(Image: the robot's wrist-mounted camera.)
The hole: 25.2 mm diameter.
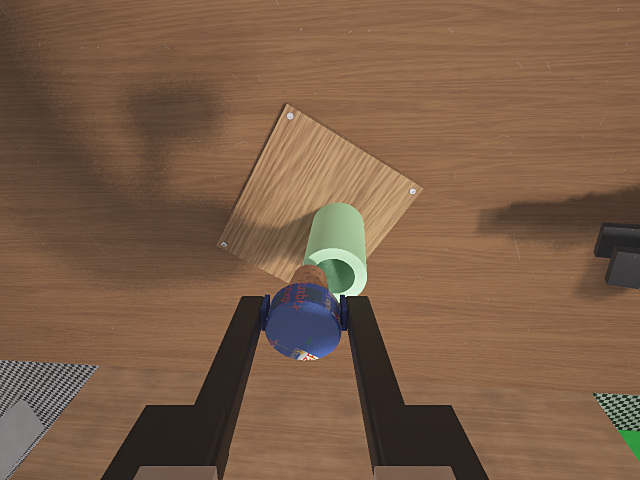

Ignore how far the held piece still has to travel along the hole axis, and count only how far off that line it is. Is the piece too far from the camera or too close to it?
Too close to the camera, by 5.5 mm.
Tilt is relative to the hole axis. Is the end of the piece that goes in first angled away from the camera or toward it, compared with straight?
away
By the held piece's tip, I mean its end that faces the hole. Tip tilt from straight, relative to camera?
2° away from the camera.
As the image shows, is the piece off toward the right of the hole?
No
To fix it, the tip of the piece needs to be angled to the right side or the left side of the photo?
It needs to be angled to the right side.
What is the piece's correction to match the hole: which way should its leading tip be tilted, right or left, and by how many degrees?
Right, 2 degrees
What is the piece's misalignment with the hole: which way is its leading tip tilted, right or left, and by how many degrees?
Left, 2 degrees
